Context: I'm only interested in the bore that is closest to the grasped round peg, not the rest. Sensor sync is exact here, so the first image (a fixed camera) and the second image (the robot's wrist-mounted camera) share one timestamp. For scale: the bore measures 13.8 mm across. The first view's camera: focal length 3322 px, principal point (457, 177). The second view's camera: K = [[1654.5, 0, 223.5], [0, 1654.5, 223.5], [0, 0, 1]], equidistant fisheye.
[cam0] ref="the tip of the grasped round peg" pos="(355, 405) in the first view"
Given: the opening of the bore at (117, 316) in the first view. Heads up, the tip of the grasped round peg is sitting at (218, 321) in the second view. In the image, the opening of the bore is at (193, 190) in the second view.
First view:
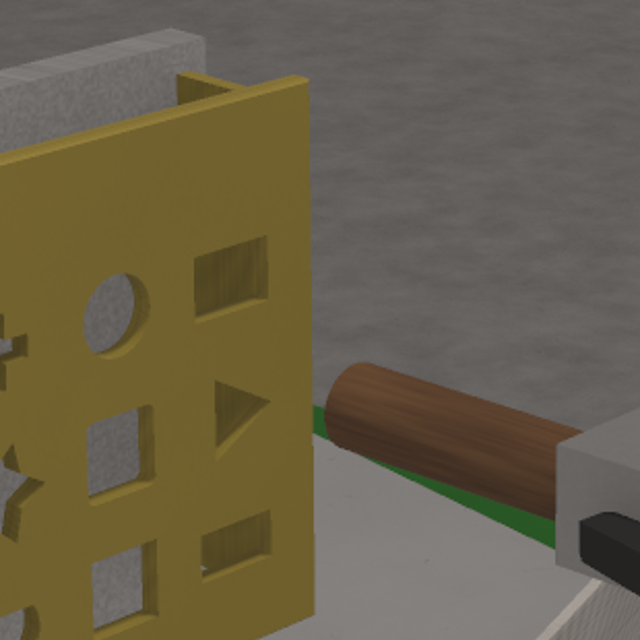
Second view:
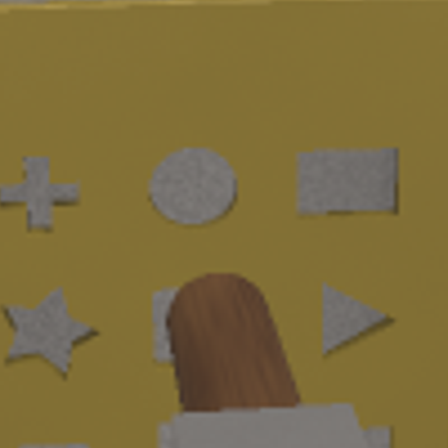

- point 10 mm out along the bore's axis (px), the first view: (159, 331)
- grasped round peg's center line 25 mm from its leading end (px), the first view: (484, 448)
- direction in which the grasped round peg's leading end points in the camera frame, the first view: [-0.75, -0.20, 0.63]
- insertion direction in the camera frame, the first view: [-0.72, -0.21, 0.66]
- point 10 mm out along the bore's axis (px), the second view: (196, 210)
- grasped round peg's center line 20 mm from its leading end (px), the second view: (235, 385)
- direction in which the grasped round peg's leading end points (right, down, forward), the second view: [-0.10, -0.31, 0.94]
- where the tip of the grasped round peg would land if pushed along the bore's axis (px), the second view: (198, 196)
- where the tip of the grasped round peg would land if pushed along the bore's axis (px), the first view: (121, 320)
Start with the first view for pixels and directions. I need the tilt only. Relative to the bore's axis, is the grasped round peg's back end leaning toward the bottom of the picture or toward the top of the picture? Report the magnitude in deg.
1 degree up
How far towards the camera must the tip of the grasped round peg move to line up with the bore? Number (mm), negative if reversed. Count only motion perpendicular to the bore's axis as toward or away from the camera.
1.2
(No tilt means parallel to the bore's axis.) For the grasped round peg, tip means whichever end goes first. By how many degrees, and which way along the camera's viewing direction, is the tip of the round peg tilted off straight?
2° toward the camera
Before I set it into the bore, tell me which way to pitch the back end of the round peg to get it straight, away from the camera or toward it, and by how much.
Toward the camera by 2°
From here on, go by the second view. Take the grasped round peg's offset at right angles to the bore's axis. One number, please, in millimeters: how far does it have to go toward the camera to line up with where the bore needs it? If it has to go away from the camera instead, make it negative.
+1.1 mm
